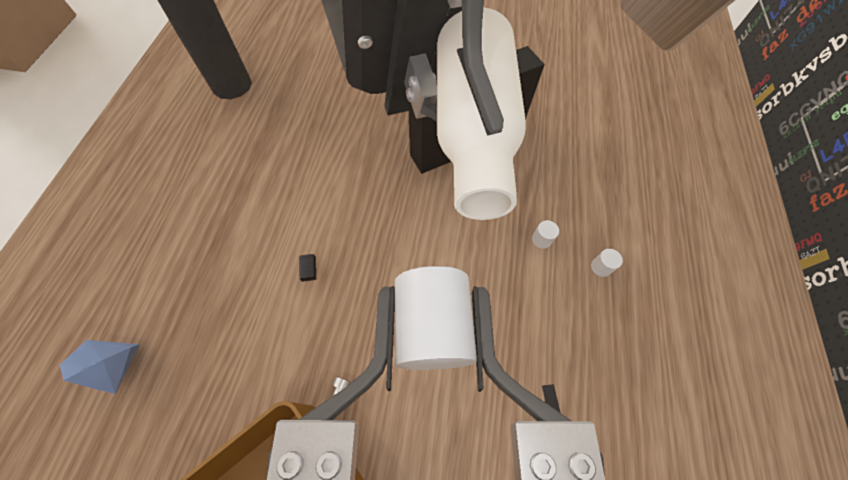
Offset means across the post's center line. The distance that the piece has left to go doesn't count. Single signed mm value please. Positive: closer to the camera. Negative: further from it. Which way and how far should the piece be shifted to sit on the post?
9.3
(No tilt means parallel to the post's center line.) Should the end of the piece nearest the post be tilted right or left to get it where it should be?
right
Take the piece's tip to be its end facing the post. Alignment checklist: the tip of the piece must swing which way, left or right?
right
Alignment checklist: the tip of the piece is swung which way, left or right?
left
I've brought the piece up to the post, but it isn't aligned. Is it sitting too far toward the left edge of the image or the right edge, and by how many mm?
The left edge, 15.2 mm
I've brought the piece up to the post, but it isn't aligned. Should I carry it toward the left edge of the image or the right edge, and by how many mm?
The right edge, 15.2 mm
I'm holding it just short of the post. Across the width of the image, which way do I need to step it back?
To the right.
